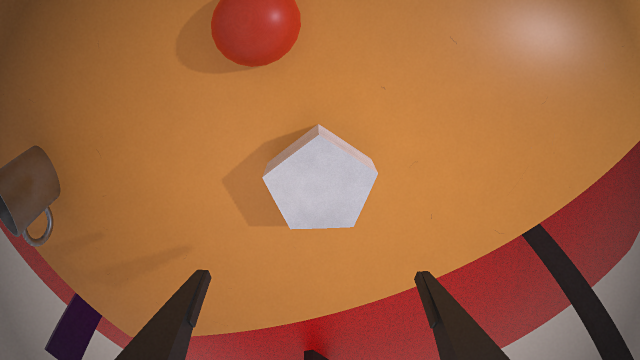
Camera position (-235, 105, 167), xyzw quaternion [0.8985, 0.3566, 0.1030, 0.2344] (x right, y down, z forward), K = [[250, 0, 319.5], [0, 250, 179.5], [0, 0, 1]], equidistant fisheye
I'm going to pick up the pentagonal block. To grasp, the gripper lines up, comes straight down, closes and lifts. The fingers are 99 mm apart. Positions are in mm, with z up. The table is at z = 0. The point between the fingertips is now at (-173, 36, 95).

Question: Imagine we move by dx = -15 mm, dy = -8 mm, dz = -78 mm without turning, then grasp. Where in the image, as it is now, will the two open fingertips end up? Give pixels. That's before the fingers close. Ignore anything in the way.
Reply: (223, 183) and (360, 185)

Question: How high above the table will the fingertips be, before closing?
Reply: 17 mm

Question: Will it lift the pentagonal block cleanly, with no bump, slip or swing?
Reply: No

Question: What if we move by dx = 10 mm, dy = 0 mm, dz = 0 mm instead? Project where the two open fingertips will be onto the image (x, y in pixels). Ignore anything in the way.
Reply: (228, 283) and (424, 282)

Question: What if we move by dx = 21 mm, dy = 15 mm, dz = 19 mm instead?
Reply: (255, 315) and (469, 301)

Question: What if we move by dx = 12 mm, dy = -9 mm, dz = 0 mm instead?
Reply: (223, 291) and (412, 291)

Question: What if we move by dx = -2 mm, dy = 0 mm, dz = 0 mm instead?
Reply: (206, 271) and (413, 273)

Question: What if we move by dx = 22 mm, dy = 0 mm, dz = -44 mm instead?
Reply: (260, 237) and (412, 236)

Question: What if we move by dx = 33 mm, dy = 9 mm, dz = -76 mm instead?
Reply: (287, 208) and (416, 208)

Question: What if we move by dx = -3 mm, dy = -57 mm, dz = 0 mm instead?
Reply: (171, 305) and (328, 320)

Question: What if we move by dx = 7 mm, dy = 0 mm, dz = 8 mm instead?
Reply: (219, 293) and (426, 292)
